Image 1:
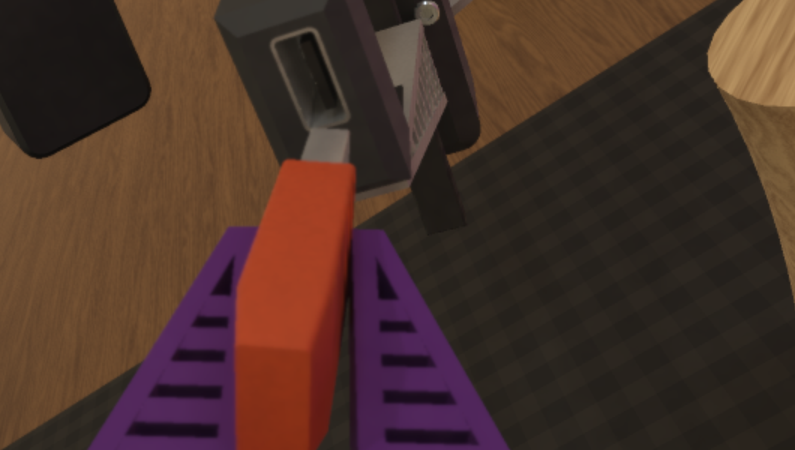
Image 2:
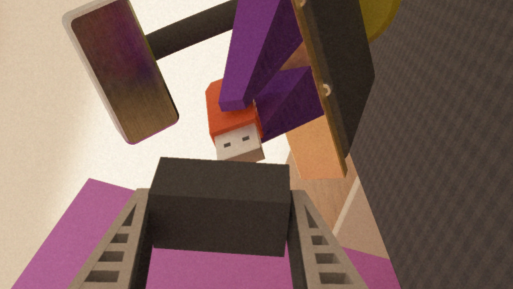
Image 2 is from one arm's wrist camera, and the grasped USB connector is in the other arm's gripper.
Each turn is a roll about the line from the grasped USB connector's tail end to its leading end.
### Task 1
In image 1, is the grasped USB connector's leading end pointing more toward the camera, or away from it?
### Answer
away
